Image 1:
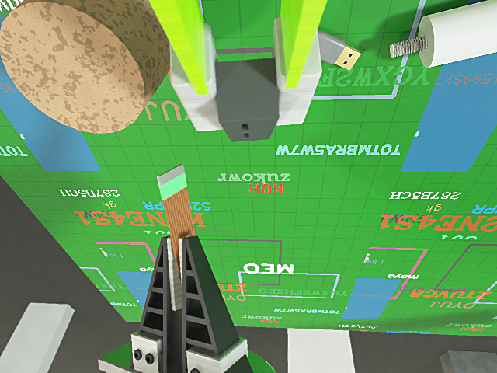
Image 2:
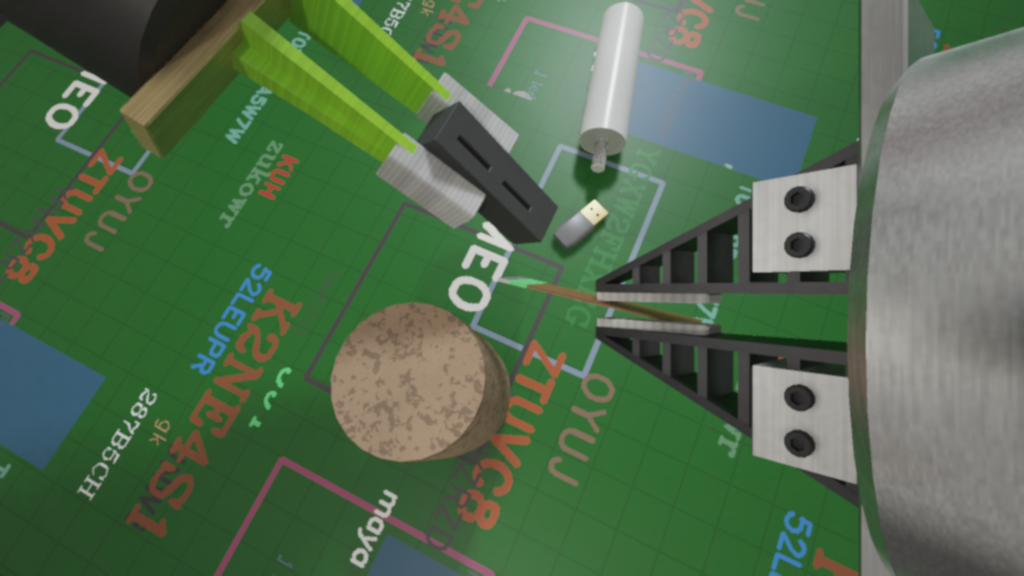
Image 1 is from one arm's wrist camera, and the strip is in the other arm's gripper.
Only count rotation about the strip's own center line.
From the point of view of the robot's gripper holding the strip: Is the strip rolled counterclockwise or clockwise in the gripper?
counterclockwise

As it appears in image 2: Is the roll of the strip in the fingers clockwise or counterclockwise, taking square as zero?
counterclockwise

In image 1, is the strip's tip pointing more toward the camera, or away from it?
toward

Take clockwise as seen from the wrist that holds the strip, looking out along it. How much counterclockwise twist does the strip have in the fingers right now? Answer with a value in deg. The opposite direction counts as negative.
2
